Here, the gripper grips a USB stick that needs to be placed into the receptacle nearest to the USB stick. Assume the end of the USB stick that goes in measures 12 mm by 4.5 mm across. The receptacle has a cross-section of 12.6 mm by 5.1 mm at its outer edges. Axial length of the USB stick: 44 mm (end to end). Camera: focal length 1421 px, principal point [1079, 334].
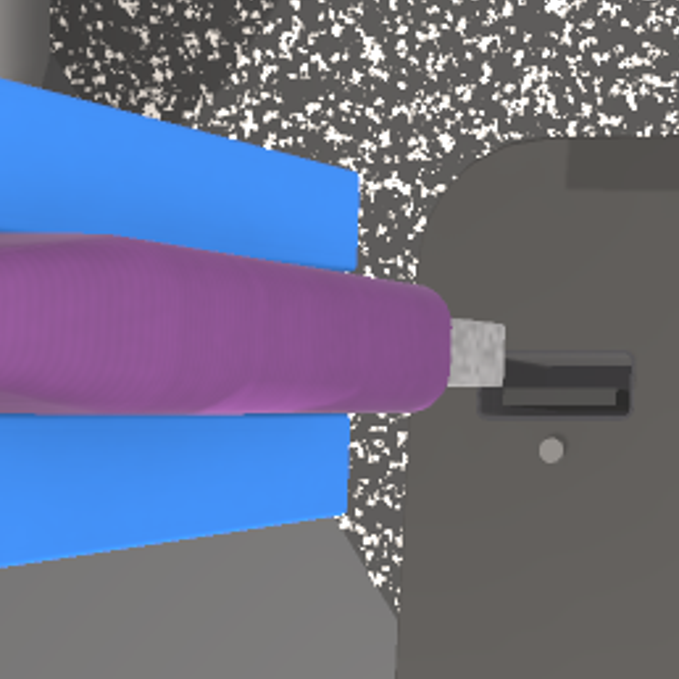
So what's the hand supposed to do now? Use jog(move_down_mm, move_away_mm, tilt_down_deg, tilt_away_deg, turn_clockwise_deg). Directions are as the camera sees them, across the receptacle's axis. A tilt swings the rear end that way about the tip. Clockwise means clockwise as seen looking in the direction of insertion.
jog(0.7, -3.2, -3, 0, -1)
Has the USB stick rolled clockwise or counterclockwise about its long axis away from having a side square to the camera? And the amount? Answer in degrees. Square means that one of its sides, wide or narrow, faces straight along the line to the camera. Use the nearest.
3° counterclockwise
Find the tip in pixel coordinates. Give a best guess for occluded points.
[424, 354]
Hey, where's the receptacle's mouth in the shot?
[555, 385]
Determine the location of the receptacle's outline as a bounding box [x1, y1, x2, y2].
[480, 354, 631, 416]
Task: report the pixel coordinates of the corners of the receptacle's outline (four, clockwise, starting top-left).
[482, 354], [631, 354], [629, 416], [480, 416]
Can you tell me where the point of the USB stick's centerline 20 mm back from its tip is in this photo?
[243, 341]
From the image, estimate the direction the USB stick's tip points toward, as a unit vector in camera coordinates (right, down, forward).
[0.07, 0.05, 1.00]
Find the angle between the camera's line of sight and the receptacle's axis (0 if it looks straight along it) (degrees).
24
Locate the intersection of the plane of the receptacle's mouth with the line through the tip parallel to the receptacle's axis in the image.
[520, 370]
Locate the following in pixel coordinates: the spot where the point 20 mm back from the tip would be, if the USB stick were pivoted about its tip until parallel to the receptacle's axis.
[244, 324]
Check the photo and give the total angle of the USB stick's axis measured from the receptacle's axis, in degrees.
3
